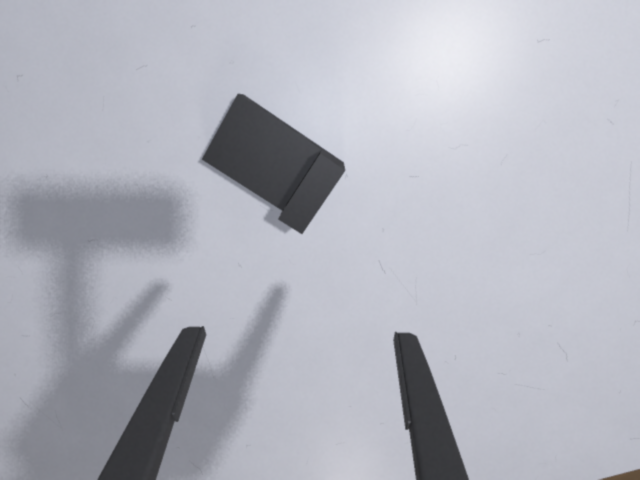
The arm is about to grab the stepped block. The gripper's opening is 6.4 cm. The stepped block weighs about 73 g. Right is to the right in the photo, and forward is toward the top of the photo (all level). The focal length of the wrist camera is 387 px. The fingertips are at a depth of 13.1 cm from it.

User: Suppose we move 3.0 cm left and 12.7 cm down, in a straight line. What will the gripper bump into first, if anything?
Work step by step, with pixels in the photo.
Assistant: Path of the gripper's tip: (299, 333) to (269, 225)
Height above the table: 15.1 cm to 2.5 cm
Nothing is in the way.
Answer: Nothing
